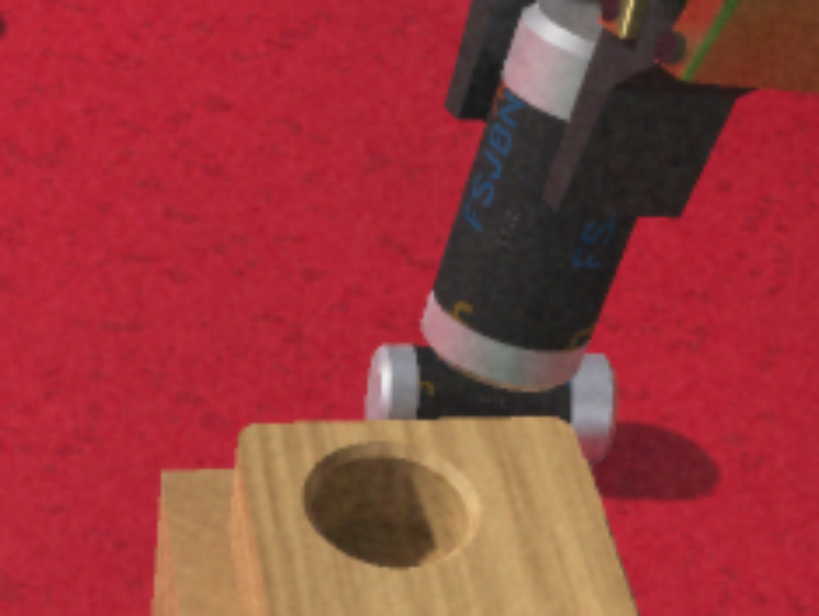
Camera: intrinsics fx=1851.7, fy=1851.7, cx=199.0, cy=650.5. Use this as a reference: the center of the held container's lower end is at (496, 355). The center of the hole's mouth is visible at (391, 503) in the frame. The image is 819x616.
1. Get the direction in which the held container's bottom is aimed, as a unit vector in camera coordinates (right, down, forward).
[-0.22, 0.78, 0.59]

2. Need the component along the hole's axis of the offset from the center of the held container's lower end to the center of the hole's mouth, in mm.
33 mm

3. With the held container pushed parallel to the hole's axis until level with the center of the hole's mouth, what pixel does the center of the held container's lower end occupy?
(463, 489)

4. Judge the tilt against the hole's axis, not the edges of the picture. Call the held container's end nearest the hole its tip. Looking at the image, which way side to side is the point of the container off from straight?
Left

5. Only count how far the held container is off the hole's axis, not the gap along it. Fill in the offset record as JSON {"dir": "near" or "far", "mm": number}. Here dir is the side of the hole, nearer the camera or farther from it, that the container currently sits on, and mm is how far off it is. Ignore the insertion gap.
{"dir": "far", "mm": 7}

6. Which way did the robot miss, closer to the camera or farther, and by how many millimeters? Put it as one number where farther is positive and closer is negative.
+7 mm

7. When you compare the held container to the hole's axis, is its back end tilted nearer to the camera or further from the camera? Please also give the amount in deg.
Further, 14 degrees

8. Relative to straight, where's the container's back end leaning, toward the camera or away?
It's leaning away from the camera.
